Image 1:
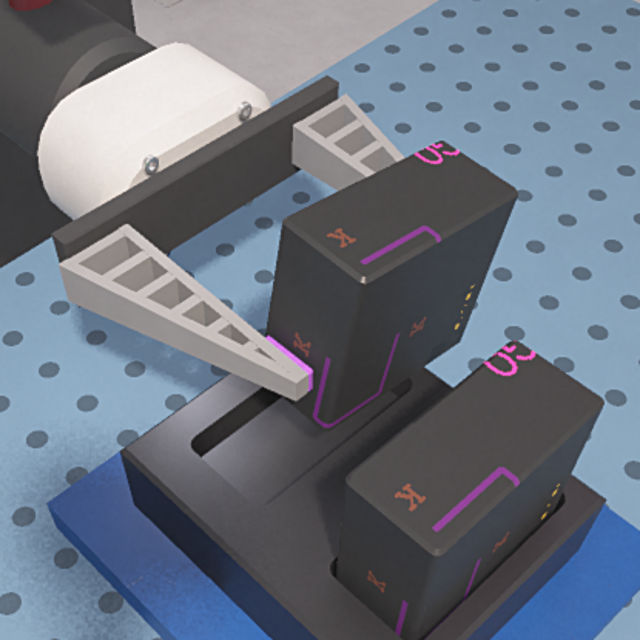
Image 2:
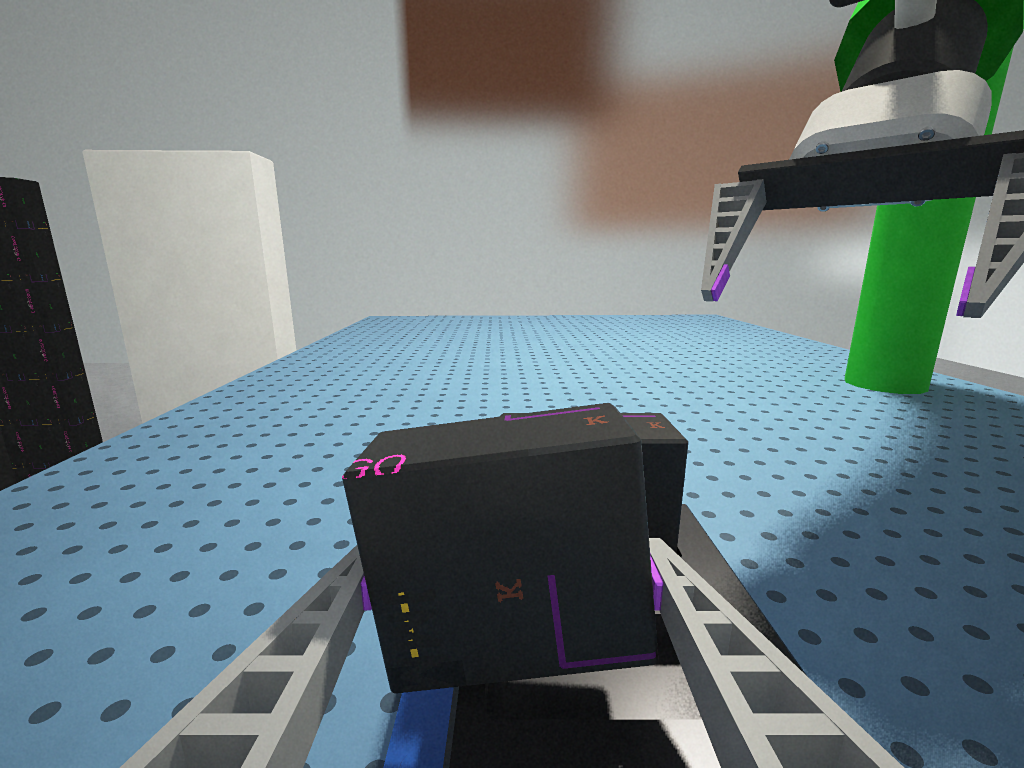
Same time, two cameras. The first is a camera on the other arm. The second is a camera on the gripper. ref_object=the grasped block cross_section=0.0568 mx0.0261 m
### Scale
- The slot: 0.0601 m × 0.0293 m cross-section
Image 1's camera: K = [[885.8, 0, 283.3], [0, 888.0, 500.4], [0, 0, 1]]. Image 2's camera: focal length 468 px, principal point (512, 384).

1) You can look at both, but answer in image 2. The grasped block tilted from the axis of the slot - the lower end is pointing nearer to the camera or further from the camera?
Nearer

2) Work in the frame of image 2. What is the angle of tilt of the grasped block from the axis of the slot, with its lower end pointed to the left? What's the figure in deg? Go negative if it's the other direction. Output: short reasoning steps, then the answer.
Lower end at (522, 636)
50 mm back along its center line: (492, 434)
If it were straight, that would be at (524, 437)
The difference has a component of 32.9 px to the left
At about 4.74 px/mm, that's 32.9 / 4.74 = 6.9 mm
Its upper end leans asin(6.9 / 50) = 8° that way, so its lower end points to the right
Answer: -8
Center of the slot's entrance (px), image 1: (304, 413)
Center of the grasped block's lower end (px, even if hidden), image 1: (363, 358)
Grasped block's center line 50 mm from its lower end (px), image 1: (406, 204)
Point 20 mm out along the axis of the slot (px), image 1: (305, 363)
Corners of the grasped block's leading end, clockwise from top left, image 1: (261, 377), (396, 295), (457, 341), (325, 432)
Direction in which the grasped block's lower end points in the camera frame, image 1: [-0.13, 0.58, 0.80]
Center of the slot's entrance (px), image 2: (614, 660)
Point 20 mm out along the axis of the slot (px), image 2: (619, 587)
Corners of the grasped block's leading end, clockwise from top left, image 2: (417, 614), (627, 589), (655, 665), (394, 693)
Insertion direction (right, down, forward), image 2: [0.00, 0.96, 0.26]
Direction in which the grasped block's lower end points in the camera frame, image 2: [0.13, 0.97, 0.21]
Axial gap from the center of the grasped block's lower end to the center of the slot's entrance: 5.8 mm
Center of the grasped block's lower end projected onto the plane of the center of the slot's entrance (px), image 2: (522, 656)
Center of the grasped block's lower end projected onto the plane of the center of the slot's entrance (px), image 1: (361, 372)
